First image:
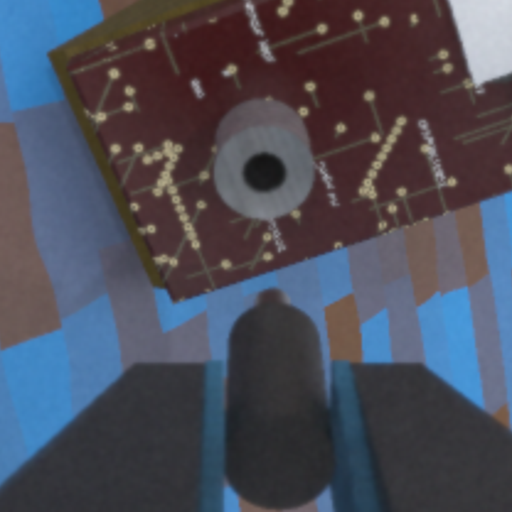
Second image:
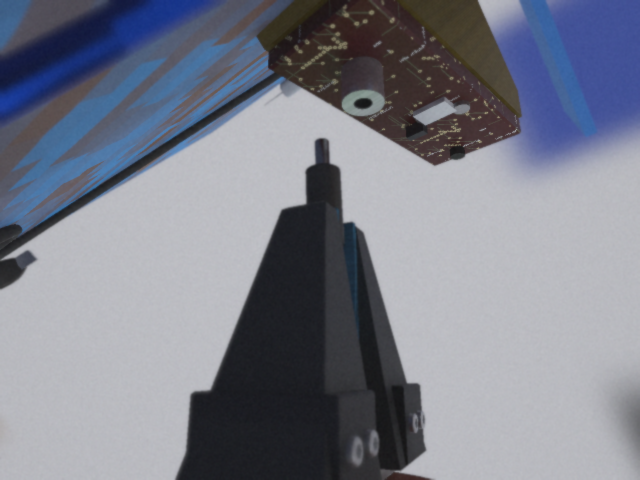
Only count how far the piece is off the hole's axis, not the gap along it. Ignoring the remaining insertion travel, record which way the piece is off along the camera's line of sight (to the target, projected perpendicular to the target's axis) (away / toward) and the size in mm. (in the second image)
Away, 5.4 mm
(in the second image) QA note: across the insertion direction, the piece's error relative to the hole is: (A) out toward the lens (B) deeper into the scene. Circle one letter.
B
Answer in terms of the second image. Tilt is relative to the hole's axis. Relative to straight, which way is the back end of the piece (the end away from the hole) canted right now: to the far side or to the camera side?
Camera side
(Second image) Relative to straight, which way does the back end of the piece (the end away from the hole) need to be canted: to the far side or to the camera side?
Far side
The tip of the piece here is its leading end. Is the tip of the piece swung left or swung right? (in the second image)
It's swung left.
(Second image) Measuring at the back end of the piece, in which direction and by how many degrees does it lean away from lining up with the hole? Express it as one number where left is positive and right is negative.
-1.8°
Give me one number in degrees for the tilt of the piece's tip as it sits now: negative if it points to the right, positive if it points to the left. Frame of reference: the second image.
+1.8°
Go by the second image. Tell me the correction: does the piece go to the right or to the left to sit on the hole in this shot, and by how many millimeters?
To the right, 11.2 millimeters
